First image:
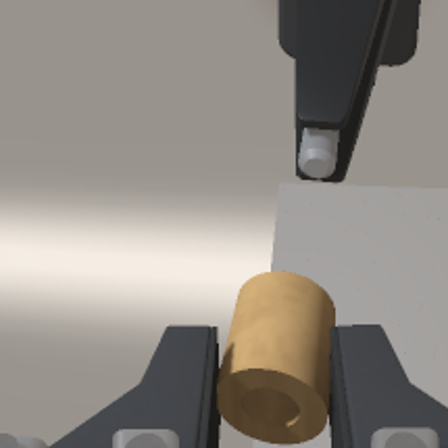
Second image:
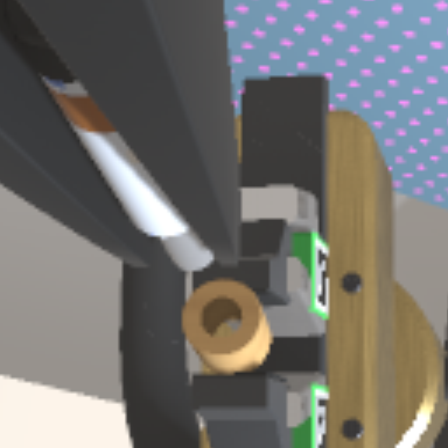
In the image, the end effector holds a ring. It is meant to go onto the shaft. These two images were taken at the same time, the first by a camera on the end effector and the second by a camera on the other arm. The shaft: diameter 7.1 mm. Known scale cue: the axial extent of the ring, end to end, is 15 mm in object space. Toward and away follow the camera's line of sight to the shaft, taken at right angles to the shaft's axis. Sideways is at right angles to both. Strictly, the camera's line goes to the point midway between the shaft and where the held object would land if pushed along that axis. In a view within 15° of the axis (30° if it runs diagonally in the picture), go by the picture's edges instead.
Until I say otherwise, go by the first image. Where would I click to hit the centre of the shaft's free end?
(316,167)
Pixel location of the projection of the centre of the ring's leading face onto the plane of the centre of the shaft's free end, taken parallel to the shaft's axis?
(308,170)
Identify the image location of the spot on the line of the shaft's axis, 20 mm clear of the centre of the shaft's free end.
(304,251)
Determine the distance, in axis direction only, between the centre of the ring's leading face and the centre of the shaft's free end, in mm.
29.8 mm
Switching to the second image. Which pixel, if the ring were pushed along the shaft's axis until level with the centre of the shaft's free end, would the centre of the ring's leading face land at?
(189,261)
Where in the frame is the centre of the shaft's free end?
(194,251)
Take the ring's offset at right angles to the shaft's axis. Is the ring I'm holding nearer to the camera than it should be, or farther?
It's nearer than it should be.
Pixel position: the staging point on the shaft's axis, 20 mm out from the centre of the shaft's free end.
(216,292)
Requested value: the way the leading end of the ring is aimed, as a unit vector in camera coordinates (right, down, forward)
[0.01, -0.22, -0.97]
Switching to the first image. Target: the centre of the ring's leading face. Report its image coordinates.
(286,306)
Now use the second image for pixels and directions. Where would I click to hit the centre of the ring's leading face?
(221,317)
